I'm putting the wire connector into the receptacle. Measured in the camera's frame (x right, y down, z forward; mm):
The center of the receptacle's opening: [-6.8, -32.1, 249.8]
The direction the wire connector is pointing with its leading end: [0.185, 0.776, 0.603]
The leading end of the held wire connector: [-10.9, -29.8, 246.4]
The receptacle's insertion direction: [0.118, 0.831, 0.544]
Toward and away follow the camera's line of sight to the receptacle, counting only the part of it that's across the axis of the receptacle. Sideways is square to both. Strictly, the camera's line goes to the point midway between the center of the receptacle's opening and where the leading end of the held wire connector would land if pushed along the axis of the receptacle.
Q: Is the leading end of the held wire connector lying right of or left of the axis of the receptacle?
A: Left

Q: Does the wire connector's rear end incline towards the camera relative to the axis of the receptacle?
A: Yes

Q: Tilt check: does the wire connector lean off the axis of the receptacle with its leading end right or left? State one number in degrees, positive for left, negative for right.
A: -4

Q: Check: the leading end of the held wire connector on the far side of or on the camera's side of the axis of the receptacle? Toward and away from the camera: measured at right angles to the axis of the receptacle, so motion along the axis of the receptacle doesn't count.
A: Camera's side
